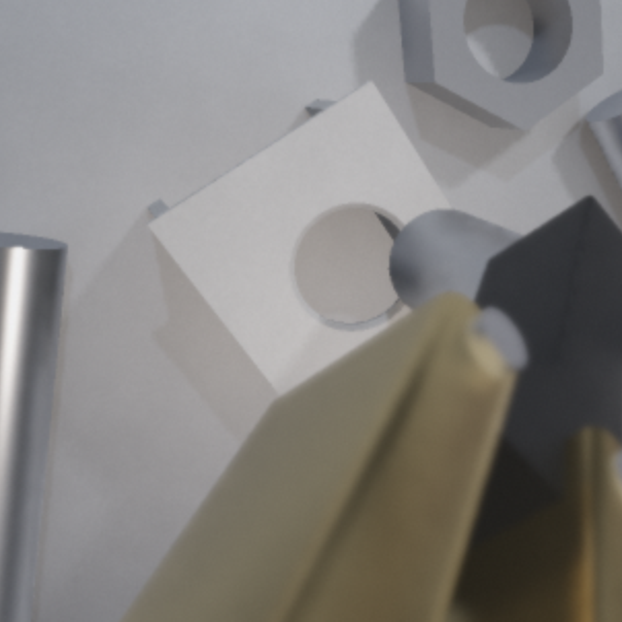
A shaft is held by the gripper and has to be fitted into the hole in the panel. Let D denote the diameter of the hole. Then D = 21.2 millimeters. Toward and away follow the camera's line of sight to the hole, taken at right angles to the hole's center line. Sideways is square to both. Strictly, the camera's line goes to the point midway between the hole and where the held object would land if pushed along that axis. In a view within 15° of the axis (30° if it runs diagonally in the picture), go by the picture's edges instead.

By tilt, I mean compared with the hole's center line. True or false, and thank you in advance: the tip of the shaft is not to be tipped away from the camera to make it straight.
True
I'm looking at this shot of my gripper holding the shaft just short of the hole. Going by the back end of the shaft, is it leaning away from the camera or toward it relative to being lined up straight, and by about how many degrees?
Toward the camera, 3°
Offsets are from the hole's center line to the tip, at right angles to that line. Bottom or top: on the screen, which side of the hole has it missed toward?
top
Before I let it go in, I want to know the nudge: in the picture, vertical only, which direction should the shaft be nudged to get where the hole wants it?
Down
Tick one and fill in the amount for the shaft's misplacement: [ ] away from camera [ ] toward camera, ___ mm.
Away from camera, 11.7 mm
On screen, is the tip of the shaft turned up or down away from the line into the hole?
up
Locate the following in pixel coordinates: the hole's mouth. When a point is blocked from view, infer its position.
[356, 267]
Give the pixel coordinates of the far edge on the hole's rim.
[406, 292]
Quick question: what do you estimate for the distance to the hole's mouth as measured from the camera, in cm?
19.6 cm
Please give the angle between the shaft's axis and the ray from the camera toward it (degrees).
18
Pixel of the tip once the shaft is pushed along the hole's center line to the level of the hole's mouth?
[431, 258]
